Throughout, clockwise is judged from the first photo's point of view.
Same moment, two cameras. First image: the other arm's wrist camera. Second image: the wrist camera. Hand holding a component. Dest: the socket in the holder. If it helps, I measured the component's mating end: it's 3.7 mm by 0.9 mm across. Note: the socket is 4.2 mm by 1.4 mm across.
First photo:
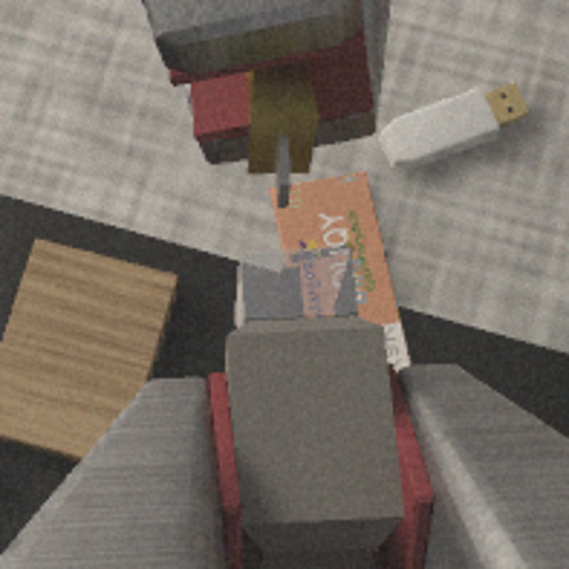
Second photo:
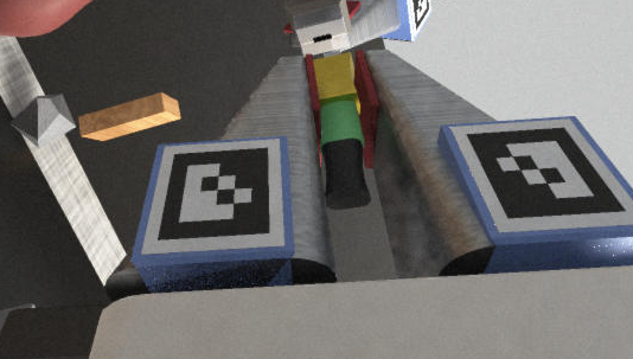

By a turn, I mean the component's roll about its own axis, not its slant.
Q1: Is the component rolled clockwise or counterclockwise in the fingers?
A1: Clockwise
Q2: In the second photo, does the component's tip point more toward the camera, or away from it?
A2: Away
